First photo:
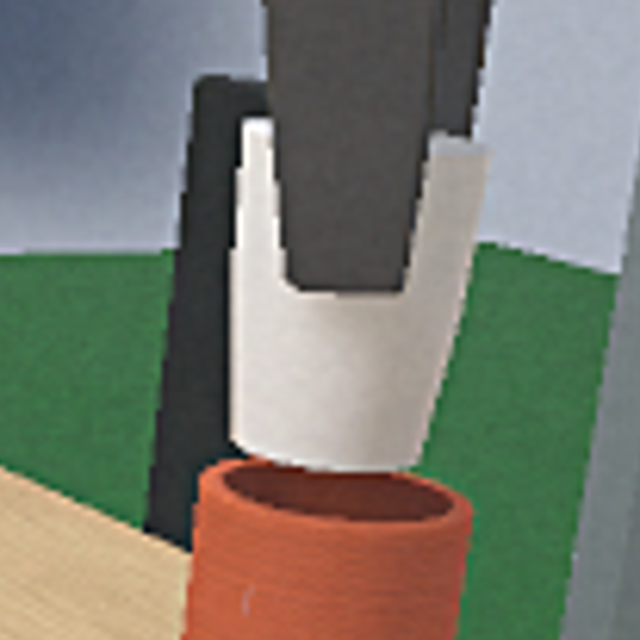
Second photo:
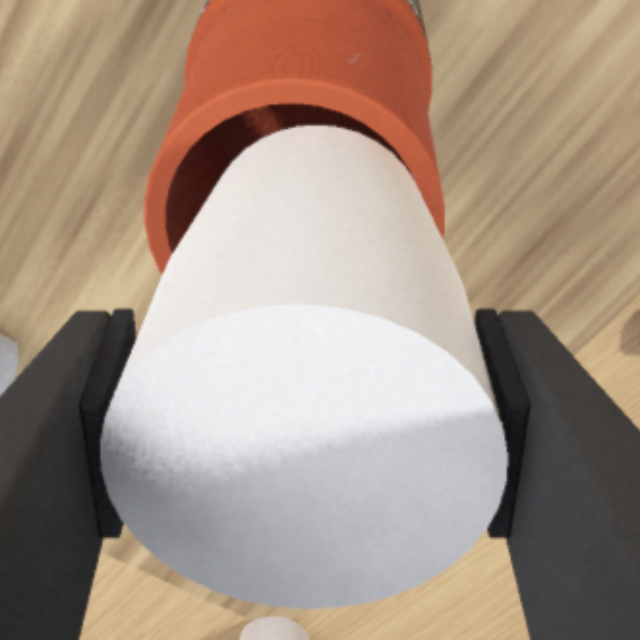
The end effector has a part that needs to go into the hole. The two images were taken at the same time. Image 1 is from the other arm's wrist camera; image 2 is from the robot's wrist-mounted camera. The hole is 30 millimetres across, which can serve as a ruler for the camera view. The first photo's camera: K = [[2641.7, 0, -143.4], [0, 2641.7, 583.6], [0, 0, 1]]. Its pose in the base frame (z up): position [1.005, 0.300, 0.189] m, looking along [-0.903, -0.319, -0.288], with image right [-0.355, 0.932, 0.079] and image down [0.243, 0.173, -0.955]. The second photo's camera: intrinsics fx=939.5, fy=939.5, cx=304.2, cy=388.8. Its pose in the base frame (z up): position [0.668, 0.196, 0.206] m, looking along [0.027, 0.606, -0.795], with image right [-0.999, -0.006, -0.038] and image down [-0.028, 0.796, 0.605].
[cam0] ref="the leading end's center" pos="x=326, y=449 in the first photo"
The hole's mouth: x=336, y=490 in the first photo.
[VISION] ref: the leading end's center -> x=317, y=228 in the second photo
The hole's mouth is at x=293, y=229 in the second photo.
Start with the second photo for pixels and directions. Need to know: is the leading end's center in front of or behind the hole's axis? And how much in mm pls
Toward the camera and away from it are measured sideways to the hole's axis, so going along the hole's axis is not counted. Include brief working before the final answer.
The second photo: leading end at x=317, y=228, hole at x=293, y=229
The first photo: leading end at x=326, y=449, hole at x=336, y=490
Let g be the gap along the axis, d the offset away from the second photo's camera, and s the offset to the right in the second photo
s ≈ 2.6 mm
In the second photo it looks -0.3 mm out along the axis: 0.47 g + 0.88 d - 0.02 s = -0.3
In the first photo it looks 5.2 mm out along the axis: 0.97 g - 0.05 d + 0.23 s = 5.2
Solving: g = 4.6 mm, d = -2.7 mm
Answer: 2.7 mm in front
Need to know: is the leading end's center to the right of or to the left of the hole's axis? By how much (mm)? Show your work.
Leading end at x=317, y=228, hole at x=293, y=229
Gap along the axis ≈ 4.6 mm
Pushed straight in, it lands at x=318, y=210
Its miss has a component of 22.7 px to the right
Scale that way ≈ 8.67 px/mm
Offset = 22.7 / 8.67 = 2.6 mm
Answer: 2.6 mm right
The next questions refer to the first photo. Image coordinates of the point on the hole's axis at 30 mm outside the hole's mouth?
x=367, y=260
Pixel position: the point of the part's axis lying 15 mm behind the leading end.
x=341, y=335
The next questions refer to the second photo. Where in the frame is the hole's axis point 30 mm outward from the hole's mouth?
x=278, y=384
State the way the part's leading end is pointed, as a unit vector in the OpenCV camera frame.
[0.04, -0.60, 0.80]
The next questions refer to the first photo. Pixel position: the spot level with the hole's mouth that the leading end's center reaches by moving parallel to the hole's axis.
x=321, y=483
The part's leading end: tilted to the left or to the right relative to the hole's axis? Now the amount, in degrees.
0 deg
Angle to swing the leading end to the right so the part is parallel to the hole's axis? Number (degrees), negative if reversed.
0
